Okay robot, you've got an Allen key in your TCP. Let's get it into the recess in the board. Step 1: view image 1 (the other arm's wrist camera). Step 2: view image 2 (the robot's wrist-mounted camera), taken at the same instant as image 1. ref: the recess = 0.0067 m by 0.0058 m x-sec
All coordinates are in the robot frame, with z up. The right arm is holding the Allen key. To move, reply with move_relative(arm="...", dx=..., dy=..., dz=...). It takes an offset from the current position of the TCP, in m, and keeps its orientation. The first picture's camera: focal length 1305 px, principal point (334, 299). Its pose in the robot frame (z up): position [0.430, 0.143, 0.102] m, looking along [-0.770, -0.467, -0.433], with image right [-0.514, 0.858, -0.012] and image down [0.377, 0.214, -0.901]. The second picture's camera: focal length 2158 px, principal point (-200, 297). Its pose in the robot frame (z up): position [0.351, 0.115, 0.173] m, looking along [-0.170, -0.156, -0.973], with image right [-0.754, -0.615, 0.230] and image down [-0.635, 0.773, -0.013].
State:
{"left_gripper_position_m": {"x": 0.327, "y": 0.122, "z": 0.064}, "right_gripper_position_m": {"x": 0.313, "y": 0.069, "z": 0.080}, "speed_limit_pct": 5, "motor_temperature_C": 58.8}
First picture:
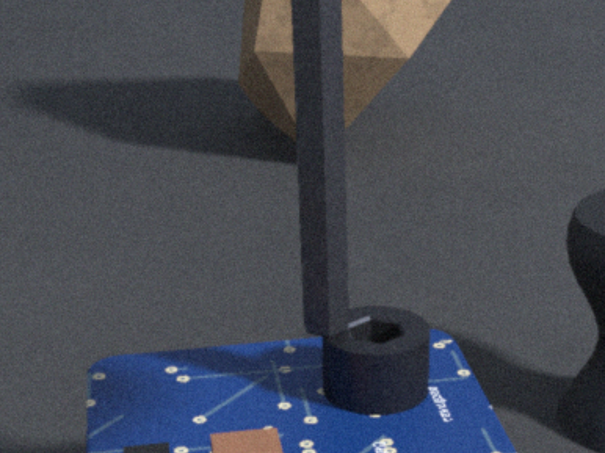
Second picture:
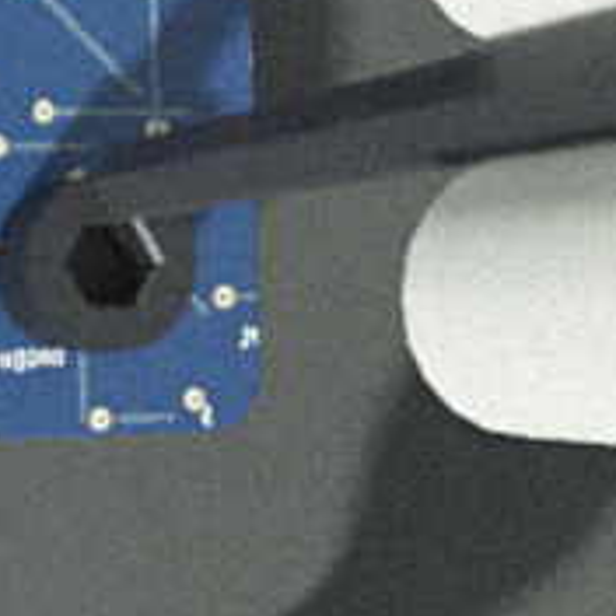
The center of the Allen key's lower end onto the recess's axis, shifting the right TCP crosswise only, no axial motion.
move_relative(arm="right", dx=-0.003, dy=0.005, dz=0.000)

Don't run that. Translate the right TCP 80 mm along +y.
move_relative(arm="right", dx=0.000, dy=0.080, dz=0.000)
